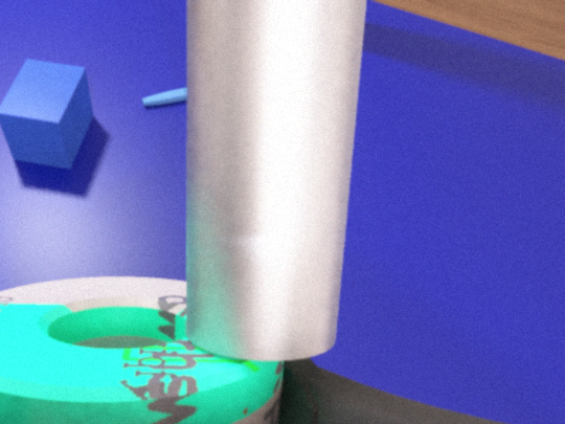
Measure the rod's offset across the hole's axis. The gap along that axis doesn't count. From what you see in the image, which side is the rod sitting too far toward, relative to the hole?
The right

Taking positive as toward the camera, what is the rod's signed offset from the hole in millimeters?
+9.5 mm

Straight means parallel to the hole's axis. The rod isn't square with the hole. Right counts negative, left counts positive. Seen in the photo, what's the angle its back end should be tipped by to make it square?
-2°

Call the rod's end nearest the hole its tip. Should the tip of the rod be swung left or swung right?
It should be swung left.

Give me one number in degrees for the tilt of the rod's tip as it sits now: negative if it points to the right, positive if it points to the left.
-2°
